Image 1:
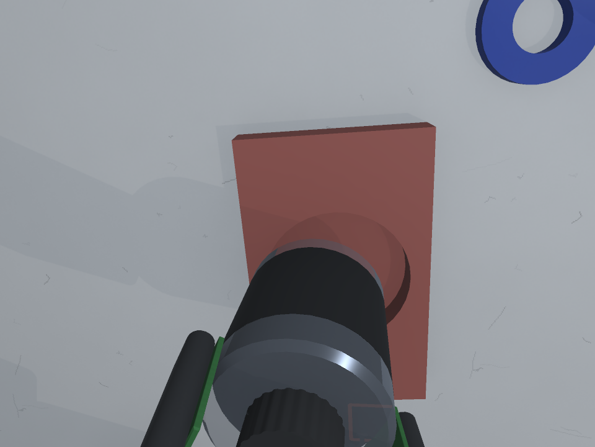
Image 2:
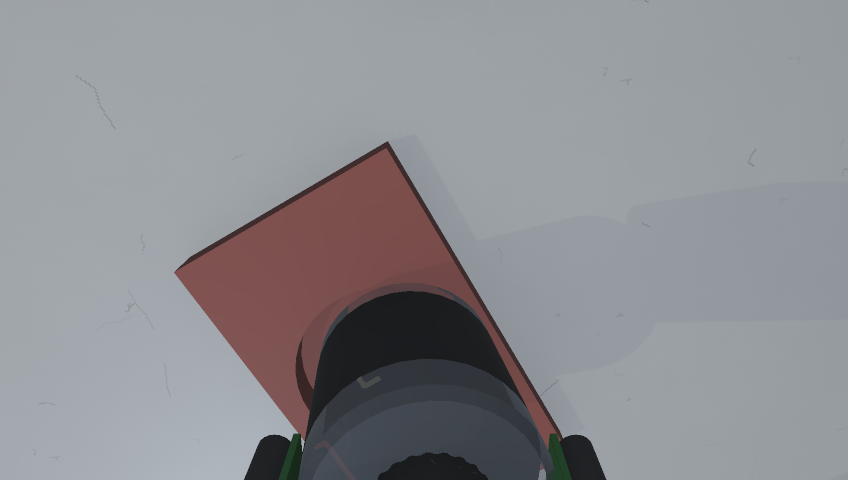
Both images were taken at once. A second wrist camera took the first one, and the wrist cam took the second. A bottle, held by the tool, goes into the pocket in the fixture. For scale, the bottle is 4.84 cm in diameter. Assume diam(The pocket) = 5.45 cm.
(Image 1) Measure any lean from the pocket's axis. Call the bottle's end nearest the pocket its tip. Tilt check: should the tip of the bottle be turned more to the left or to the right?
left
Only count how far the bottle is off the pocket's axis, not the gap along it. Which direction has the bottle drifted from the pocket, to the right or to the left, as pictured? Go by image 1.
It has drifted to the left.
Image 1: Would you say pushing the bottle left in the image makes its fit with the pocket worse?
Yes
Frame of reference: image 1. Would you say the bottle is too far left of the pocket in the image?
Yes
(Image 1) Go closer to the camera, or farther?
Closer.
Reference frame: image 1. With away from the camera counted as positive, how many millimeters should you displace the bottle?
-3 mm
